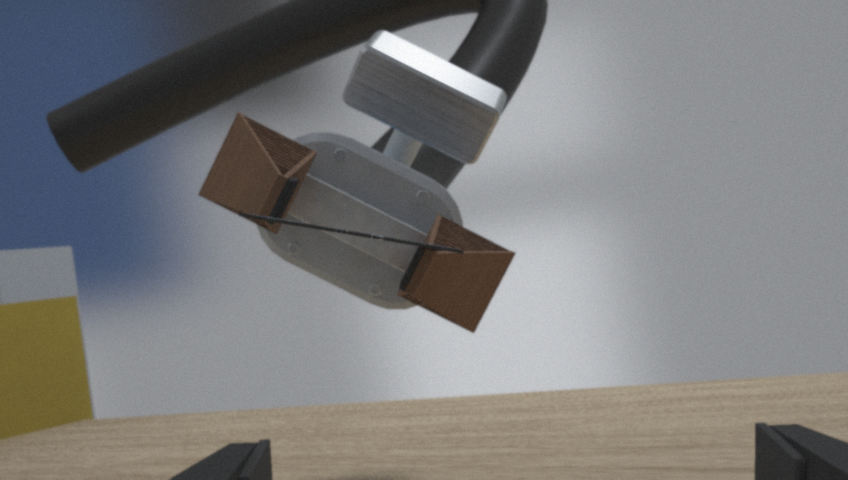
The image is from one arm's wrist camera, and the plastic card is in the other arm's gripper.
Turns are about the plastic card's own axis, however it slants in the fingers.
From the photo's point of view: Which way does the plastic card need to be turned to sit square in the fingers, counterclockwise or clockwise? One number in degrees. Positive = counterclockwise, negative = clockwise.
-17
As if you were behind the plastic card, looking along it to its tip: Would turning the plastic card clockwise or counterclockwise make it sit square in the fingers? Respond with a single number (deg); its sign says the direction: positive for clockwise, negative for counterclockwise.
-17
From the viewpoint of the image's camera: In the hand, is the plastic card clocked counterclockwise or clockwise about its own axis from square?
counterclockwise
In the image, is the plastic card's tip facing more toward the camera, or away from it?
toward
